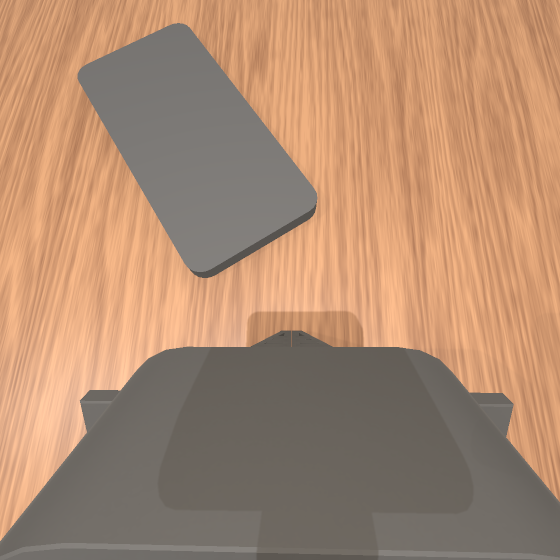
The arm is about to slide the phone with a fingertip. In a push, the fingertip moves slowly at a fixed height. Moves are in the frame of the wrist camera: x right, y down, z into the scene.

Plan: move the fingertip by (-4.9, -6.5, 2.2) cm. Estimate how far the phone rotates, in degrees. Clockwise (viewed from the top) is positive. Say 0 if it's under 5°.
8

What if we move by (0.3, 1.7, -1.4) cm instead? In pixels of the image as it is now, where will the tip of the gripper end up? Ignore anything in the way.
(301, 385)

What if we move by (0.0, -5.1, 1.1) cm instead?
(290, 226)

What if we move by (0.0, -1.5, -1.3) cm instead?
(292, 306)

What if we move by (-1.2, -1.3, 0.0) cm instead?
(265, 309)

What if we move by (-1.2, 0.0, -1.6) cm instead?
(263, 344)
